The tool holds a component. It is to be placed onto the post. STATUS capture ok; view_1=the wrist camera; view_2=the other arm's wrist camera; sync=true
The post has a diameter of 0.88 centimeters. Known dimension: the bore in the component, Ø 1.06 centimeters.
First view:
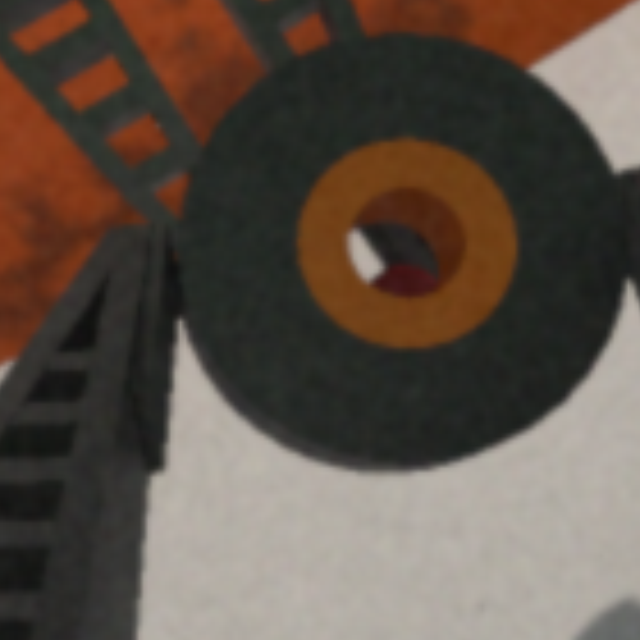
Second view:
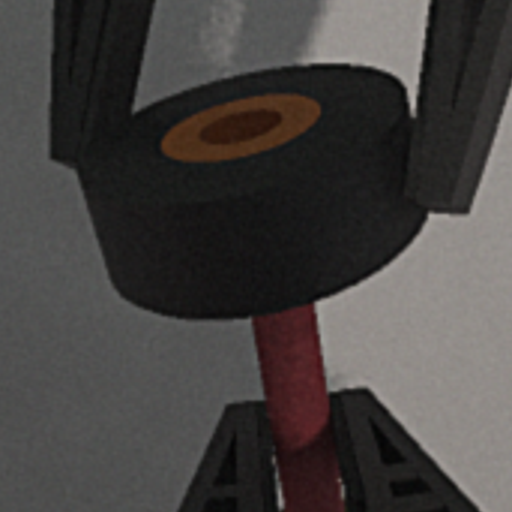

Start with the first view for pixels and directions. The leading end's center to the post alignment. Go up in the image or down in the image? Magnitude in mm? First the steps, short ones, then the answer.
Leading end at [386, 271], post at [404, 306]
Gap along the axis ≈ 2.2 mm
Pushed straight on, it lands at [385, 275]
Its miss has a component of 31.1 px up in the image
Scale that way ≈ 9.54 px/mm
Offset = 31.1 / 9.54 = 3.3 mm
Answer: 3.3 mm down

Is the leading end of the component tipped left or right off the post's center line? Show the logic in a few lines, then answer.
Leading end at [386, 271]
10 mm back along its center line: [399, 253]
If it were straight, that would be at [388, 255]
The difference has a component of 11.0 px right
At about 10.72 px/mm, that's 11.0 / 10.72 = 1.0 mm
Its back end leans asin(1.0 / 10) = 6° that way, so its leading end points left
Answer: Left

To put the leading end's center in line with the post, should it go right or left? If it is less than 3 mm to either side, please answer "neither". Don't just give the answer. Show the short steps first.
Leading end at [386, 271], post at [404, 306]
Gap along the axis ≈ 2.2 mm
Pushed straight on, it lands at [385, 275]
Its miss has a component of 18.1 px left
Scale that way ≈ 10.07 px/mm
Offset = 18.1 / 10.07 = 1.8 mm
Answer: neither

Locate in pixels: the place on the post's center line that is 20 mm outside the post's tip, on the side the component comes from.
[411, 274]

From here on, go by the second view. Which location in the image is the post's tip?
[271, 237]

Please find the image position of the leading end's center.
[269, 236]

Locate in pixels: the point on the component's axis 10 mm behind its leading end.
[250, 166]

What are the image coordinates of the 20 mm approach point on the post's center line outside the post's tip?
[250, 96]

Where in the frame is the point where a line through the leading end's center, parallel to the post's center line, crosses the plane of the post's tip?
[271, 251]

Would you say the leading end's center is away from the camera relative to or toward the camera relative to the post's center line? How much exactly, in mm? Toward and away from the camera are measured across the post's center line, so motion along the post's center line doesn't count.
3.7 mm toward
